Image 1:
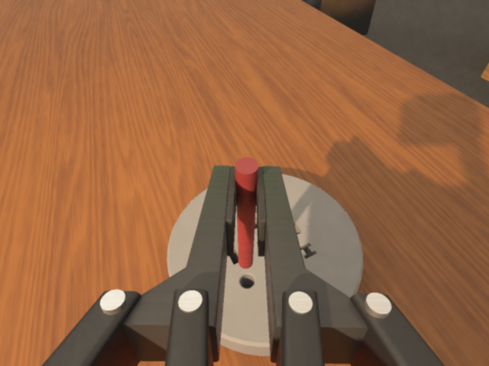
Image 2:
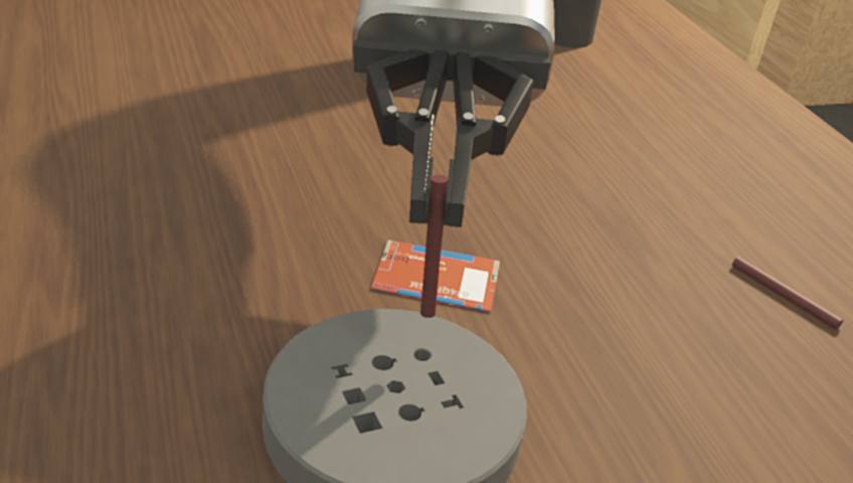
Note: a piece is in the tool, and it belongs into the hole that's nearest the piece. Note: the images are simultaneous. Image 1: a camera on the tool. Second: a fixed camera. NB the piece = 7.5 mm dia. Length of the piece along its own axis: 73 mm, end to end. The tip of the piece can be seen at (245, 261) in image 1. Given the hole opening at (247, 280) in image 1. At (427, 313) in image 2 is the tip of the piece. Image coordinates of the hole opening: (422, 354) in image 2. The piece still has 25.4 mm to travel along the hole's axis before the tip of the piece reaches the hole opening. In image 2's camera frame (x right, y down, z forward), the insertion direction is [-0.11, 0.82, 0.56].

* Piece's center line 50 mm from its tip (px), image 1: (246, 206)
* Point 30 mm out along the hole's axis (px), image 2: (429, 307)
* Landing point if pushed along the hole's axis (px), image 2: (421, 353)
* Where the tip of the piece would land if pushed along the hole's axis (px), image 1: (247, 282)
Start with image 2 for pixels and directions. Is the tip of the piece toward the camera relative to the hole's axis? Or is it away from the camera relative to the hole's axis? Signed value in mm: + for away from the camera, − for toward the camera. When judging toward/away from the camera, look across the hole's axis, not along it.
+1.1
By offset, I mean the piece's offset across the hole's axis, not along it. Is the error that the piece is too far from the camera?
Yes
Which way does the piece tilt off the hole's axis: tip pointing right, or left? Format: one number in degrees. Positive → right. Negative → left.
+3
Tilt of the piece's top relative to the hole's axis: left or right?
Left
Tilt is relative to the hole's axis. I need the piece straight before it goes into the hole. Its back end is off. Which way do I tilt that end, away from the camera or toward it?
Toward the camera.
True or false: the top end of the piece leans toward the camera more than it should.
False
